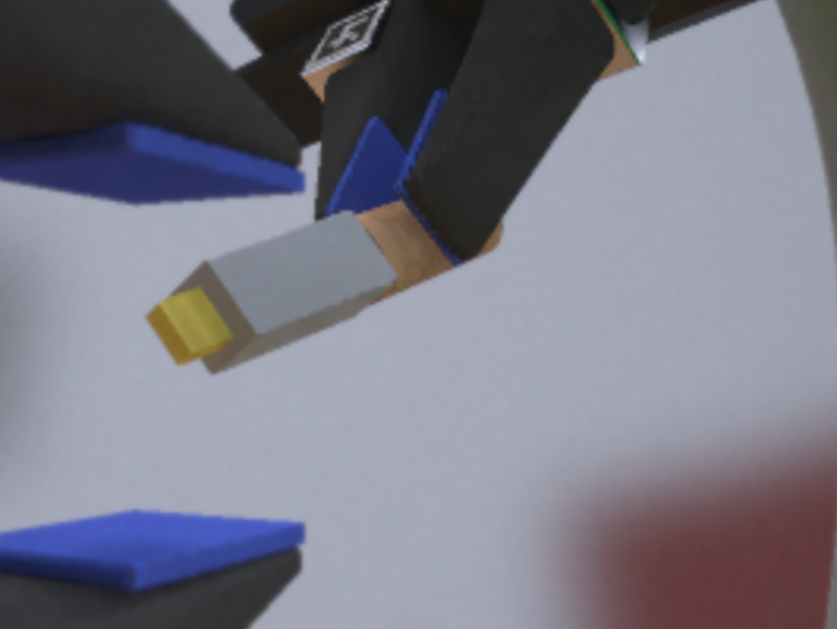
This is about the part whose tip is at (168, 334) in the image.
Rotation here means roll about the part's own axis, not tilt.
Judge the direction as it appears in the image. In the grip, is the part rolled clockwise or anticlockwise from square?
Anticlockwise
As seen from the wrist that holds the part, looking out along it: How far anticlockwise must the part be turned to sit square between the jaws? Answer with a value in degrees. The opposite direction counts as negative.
19
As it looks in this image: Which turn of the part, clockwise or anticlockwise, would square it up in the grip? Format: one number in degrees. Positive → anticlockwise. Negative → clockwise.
-19
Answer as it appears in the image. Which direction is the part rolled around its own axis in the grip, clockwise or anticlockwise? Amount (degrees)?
19° anticlockwise
